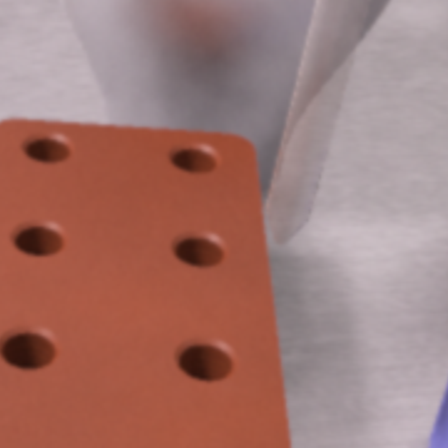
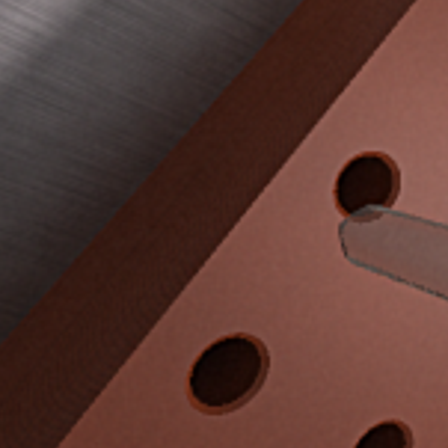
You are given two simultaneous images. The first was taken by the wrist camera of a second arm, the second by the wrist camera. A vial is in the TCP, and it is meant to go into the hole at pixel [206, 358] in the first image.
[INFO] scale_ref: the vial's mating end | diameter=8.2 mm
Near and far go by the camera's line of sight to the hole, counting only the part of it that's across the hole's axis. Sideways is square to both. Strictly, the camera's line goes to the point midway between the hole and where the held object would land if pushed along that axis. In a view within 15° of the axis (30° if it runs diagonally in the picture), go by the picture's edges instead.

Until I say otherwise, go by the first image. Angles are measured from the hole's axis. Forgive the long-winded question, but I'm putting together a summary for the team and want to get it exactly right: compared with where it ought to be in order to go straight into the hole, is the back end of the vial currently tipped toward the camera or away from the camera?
Toward
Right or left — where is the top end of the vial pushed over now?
It is pushed over to the right.
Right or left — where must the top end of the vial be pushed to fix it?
It must be pushed to the left.
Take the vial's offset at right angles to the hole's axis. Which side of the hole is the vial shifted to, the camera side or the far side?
The far side, 11 mm.
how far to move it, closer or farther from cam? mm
closer, 11 mm
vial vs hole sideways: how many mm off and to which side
10 mm, right
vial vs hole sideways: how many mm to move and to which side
10 mm, left
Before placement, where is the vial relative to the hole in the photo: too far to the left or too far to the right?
It's too far to the right.
